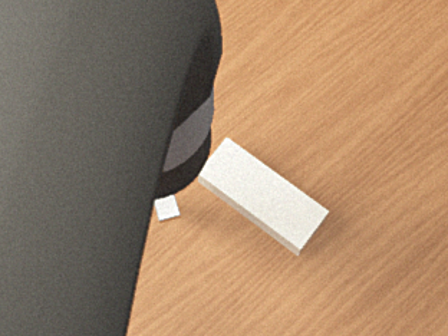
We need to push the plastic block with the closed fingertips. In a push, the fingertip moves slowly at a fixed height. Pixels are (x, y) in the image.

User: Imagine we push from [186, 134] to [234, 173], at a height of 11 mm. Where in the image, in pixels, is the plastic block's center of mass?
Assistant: [262, 196]

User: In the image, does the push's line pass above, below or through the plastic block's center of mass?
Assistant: Through it

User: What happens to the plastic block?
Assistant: It slides along with almost no turn.
